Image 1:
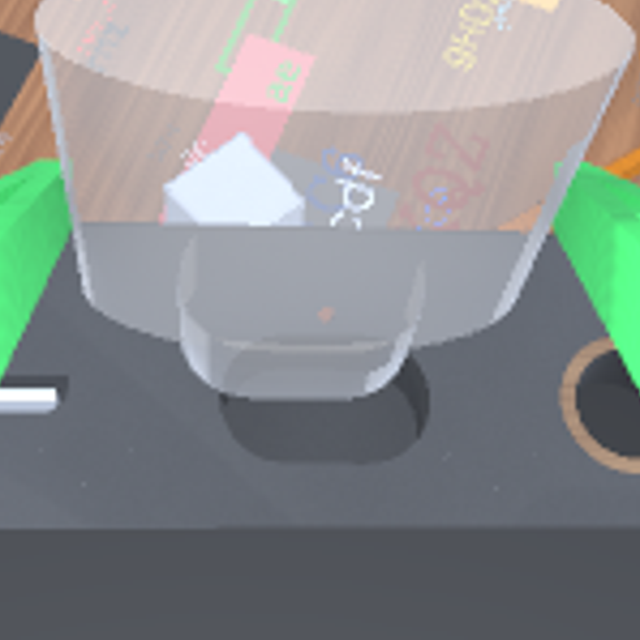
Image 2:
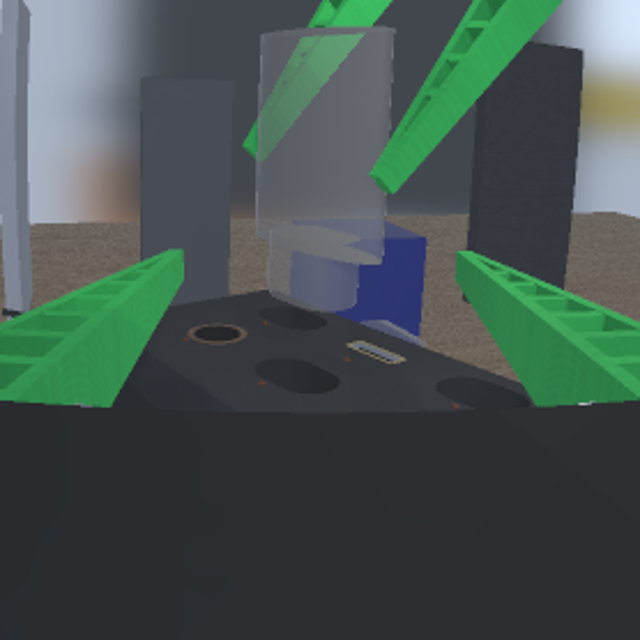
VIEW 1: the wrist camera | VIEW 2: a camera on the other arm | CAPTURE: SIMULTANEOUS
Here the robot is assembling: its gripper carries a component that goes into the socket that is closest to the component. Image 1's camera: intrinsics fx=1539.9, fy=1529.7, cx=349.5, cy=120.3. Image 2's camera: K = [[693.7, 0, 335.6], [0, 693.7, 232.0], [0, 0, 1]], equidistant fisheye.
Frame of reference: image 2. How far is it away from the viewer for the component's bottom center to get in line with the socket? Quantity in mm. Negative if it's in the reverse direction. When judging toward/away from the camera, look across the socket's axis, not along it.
3.9

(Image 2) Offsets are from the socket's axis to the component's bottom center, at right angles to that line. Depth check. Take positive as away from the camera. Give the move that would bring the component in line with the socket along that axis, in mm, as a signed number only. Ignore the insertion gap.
+3.9

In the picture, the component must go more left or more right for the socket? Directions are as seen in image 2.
More left
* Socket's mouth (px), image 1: [325, 398]
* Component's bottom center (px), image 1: [294, 334]
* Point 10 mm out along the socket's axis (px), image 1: [331, 372]
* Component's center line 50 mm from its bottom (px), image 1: [324, 129]
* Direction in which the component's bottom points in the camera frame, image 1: [-0.08, 0.48, 0.87]
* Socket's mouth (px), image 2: [296, 374]
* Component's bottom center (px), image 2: [311, 297]
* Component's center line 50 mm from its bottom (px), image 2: [319, 99]
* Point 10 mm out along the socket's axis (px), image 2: [297, 340]
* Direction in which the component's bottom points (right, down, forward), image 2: [-0.04, 0.98, 0.19]
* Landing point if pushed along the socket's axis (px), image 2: [308, 380]
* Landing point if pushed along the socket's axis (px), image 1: [285, 397]

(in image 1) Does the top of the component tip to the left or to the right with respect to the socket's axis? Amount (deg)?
0°
